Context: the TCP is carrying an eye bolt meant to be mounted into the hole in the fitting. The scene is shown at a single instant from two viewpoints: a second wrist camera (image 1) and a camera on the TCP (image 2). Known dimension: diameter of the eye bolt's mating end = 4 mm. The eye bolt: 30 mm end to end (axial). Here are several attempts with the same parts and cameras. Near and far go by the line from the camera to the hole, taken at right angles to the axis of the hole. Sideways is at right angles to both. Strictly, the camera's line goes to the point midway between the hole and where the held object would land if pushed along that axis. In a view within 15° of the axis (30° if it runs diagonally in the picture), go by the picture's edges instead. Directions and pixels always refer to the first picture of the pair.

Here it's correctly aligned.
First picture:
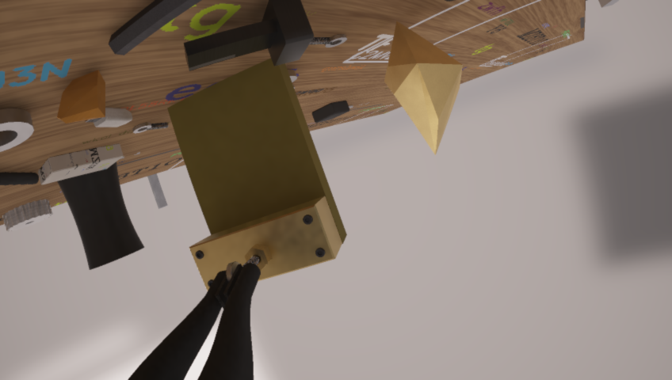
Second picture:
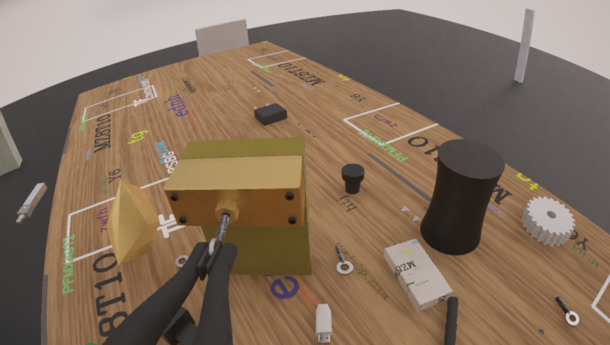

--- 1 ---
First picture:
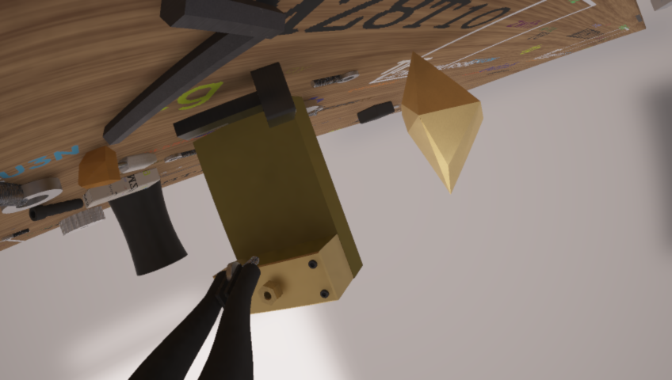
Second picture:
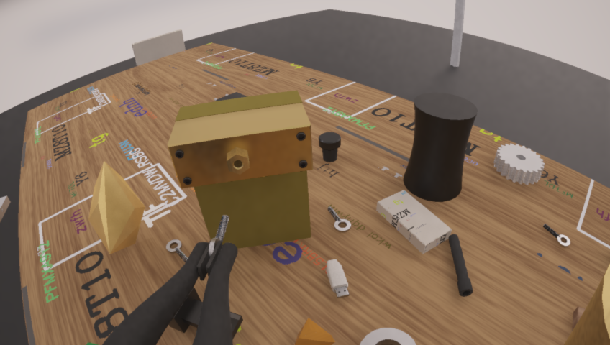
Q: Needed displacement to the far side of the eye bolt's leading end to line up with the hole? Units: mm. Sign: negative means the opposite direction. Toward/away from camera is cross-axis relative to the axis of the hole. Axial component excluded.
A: +18.7

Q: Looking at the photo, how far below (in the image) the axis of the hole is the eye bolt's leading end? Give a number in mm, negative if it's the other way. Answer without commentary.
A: -17.5

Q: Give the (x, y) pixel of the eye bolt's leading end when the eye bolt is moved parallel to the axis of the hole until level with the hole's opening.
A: (266, 251)

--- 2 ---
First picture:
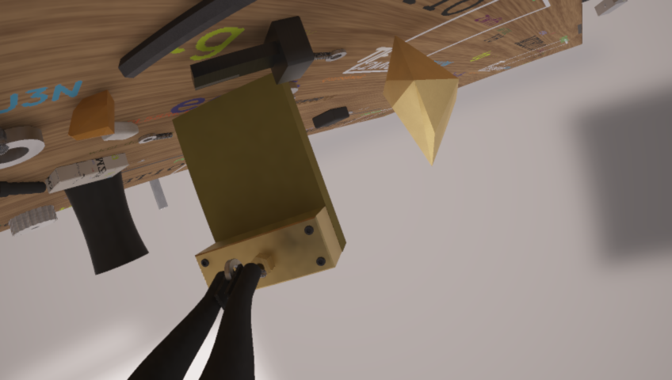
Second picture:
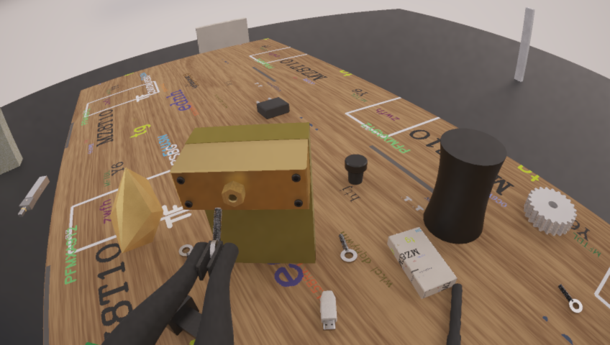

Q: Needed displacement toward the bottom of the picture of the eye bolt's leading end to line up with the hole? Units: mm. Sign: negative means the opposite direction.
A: +0.8

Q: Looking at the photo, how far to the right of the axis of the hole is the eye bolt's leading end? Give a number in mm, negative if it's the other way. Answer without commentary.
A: +5.2

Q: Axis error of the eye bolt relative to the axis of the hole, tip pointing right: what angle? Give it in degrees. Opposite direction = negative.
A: +11

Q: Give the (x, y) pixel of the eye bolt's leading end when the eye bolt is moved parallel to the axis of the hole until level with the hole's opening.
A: (269, 267)

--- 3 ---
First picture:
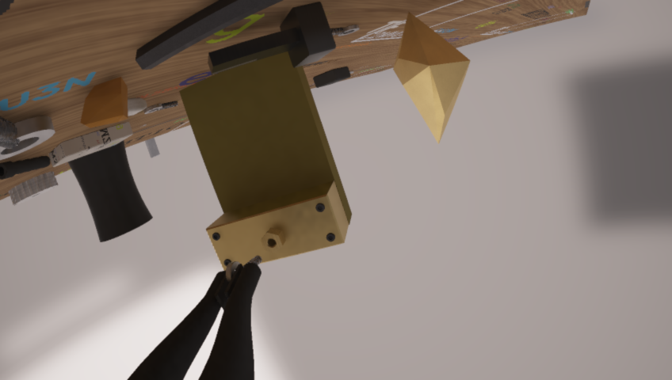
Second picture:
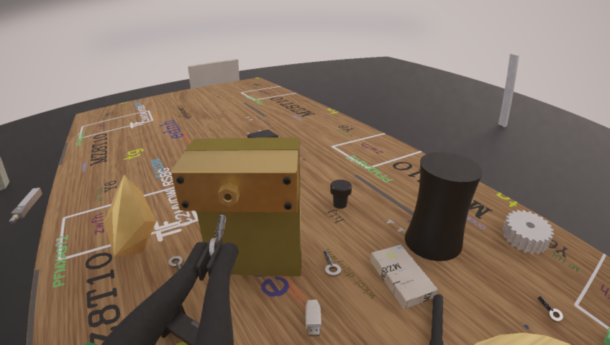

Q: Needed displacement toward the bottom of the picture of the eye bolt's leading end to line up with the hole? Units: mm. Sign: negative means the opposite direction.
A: -0.3

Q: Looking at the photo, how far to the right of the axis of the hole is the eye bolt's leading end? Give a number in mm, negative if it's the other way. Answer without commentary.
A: -1.1

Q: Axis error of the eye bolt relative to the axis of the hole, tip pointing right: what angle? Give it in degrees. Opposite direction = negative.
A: +5

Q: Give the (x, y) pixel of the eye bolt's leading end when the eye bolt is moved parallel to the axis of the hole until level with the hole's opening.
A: (269, 243)

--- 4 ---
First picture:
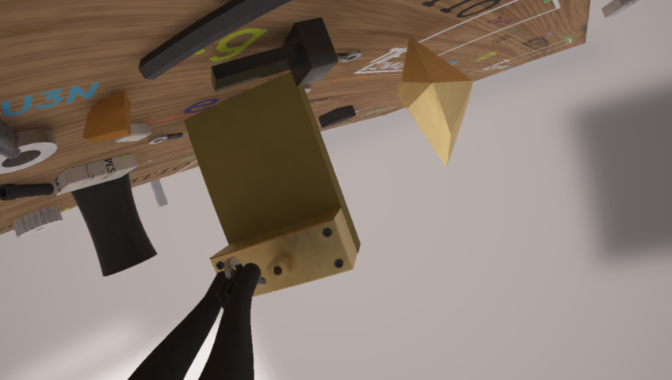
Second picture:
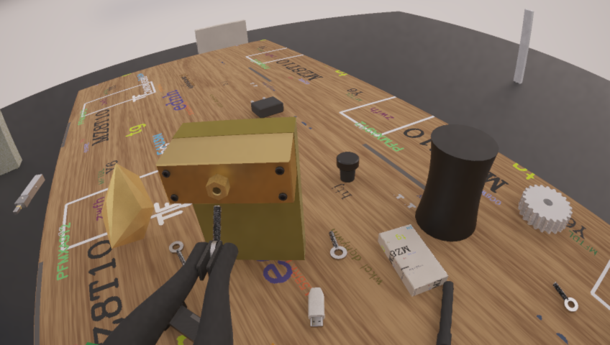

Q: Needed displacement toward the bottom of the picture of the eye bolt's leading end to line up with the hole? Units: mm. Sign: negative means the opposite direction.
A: -1.5

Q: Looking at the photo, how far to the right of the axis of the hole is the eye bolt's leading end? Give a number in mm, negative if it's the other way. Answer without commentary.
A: -3.4

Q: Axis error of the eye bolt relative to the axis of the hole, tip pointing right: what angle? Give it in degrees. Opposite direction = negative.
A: +13

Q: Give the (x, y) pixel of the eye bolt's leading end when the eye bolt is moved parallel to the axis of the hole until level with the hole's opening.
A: (270, 272)

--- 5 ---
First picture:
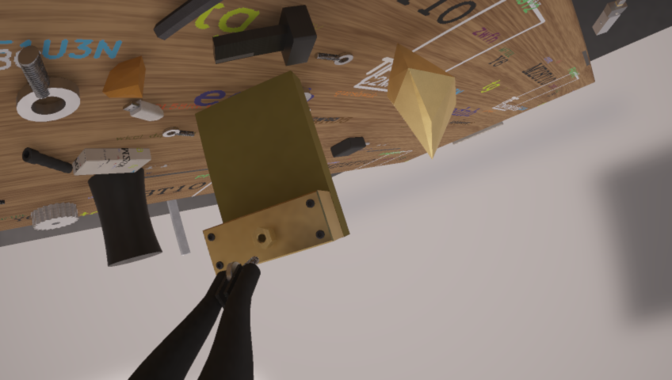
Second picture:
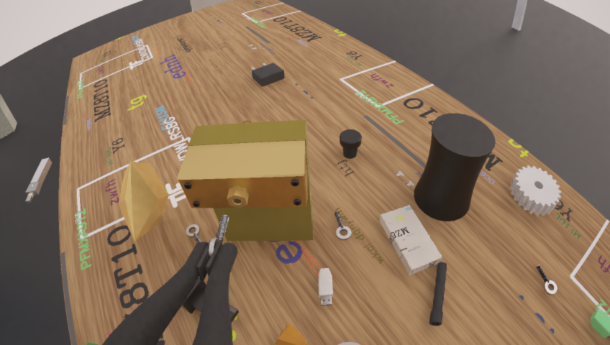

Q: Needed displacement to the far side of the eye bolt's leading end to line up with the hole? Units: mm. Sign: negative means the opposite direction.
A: +1.8

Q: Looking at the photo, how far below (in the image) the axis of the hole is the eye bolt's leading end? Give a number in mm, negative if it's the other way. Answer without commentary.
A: +9.5

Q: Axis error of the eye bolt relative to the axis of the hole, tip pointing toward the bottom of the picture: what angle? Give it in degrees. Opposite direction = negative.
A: -10

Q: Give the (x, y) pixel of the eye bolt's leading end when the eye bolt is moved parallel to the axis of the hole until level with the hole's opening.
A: (269, 254)
